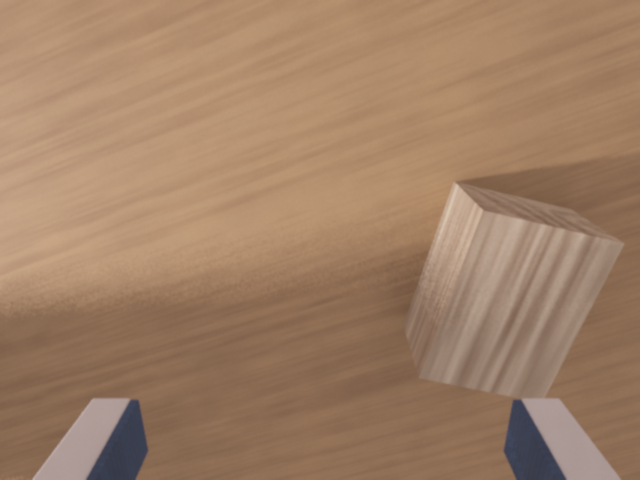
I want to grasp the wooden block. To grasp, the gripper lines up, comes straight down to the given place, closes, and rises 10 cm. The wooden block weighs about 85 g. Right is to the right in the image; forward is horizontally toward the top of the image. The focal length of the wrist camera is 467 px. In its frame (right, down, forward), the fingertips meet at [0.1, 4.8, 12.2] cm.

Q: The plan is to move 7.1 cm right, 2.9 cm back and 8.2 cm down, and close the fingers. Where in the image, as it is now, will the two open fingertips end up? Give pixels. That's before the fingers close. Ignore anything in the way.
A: [376, 340] and [589, 340]

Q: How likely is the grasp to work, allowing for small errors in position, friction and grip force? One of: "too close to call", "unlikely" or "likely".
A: likely

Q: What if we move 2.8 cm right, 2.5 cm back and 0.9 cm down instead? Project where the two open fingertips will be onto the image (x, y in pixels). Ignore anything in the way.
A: [261, 467] and [579, 468]

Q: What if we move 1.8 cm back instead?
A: [153, 476] and [497, 477]

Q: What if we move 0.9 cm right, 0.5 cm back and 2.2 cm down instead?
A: [202, 385] and [509, 385]

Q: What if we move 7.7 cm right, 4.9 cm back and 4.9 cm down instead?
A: [398, 430] and [638, 430]
